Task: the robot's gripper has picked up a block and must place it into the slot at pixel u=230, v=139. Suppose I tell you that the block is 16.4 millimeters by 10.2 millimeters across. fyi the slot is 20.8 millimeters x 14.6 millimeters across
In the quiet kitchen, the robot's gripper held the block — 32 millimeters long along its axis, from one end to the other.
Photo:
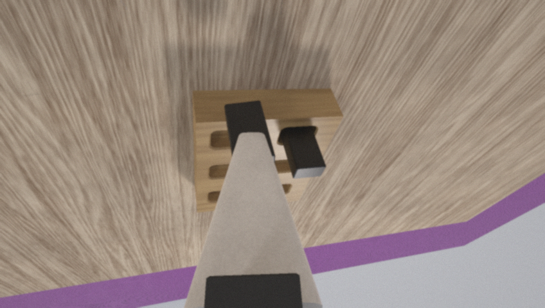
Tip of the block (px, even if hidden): (242, 109)
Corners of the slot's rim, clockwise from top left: (211, 132), (252, 129), (248, 146), (210, 149)
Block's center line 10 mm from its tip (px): (246, 125)
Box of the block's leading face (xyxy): [225, 100, 259, 118]
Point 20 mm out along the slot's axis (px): (236, 171)
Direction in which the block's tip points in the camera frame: [-0.21, -0.78, 0.59]
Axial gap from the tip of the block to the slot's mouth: 3.9 mm
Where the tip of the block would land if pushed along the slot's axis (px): (241, 103)
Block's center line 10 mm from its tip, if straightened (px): (246, 126)
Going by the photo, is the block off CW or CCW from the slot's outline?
It's off 8° CCW.
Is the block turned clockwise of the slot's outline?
No.
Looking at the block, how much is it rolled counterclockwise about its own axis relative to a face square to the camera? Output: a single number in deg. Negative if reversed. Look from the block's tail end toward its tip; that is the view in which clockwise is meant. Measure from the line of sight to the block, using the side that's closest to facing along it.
-7
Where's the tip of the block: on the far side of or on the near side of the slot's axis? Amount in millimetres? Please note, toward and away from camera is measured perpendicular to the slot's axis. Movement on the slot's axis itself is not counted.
Near side, 25.5 mm
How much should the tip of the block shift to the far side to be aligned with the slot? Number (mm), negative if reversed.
25.5
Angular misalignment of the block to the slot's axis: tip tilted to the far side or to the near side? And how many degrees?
Far side, 3°
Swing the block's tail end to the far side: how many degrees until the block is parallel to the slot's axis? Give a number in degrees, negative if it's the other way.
3
